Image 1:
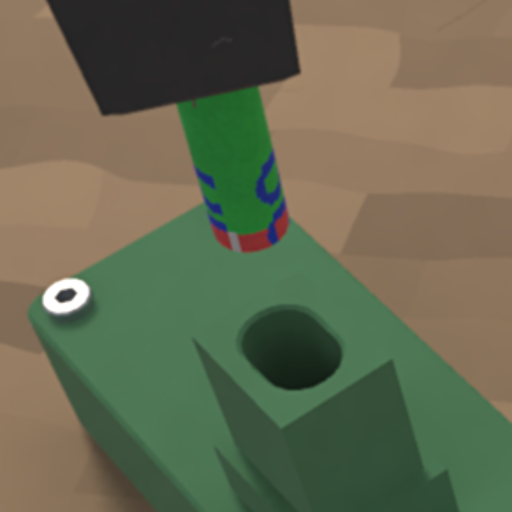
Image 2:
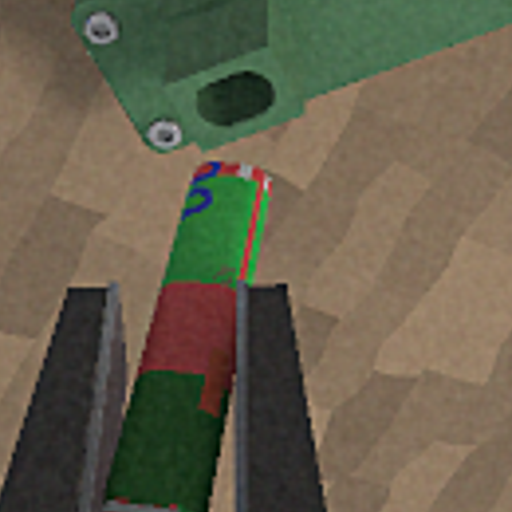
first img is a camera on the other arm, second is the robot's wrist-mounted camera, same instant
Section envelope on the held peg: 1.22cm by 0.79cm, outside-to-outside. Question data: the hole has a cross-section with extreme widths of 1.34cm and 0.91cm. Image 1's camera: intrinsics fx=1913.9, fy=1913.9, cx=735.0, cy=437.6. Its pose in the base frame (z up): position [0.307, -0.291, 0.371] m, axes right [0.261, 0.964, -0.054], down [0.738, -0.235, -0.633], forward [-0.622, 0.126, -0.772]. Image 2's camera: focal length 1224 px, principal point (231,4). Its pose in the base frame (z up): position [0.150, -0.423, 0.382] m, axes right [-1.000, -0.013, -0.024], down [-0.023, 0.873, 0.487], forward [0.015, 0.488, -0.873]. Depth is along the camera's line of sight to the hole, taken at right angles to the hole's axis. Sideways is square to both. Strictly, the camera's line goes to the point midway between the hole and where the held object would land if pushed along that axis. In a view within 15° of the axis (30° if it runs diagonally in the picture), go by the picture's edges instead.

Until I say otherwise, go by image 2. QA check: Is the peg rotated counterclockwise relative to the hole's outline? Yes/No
No

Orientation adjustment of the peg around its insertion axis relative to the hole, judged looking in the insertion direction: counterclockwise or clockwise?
counterclockwise

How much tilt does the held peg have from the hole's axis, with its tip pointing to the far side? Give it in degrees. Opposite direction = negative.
-4

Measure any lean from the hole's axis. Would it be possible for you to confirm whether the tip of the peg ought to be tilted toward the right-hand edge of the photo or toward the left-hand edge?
It ought to be tilted toward the left-hand edge.

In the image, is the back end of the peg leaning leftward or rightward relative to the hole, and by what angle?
Leftward, 7°
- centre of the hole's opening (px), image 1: (290,346)
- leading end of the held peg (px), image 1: (247,209)
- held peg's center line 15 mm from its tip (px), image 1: (221,109)
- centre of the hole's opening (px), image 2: (234,100)
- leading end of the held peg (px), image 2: (231,181)
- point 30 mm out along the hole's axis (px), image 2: (229,216)
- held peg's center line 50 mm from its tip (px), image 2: (165,462)
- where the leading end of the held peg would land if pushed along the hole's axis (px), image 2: (234,103)
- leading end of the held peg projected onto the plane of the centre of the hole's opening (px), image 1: (294,345)

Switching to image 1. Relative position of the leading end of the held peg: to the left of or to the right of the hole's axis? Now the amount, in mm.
right, 0.5 mm
